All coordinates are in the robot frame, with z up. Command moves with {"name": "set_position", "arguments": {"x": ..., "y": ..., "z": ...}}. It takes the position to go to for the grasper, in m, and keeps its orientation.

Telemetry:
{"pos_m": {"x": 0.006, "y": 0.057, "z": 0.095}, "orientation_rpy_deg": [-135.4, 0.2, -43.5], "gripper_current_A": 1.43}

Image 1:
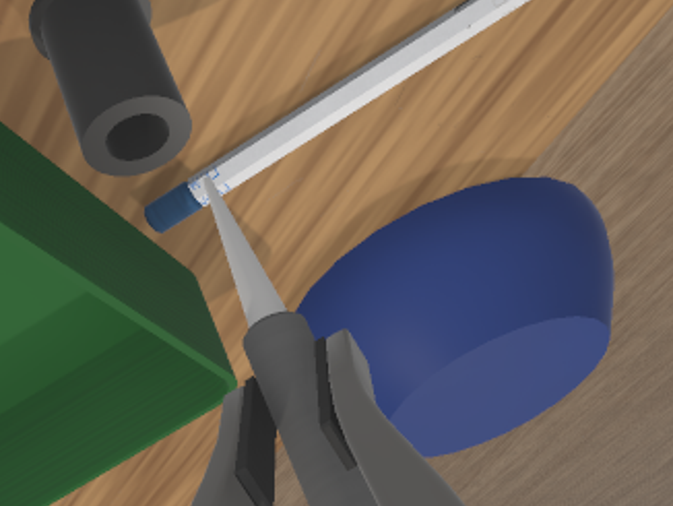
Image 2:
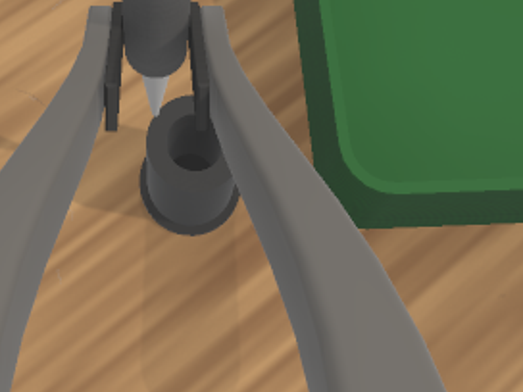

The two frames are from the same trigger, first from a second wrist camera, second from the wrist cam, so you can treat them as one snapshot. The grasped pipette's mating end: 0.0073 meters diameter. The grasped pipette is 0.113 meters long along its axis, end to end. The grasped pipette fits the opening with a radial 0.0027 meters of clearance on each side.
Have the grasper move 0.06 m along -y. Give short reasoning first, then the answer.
Now at {"x": 0.006, "y": 0.057, "z": 0.095}
Move by {"x": 0.000, "y": -0.060, "z": 0.000}
x: 0.006 + 0.000 = 0.006
y: 0.057 - 0.060 = -0.003
z: 0.095 + 0.000 = 0.095
=> {"name": "set_position", "arguments": {"x": 0.006, "y": -0.003, "z": 0.095}}
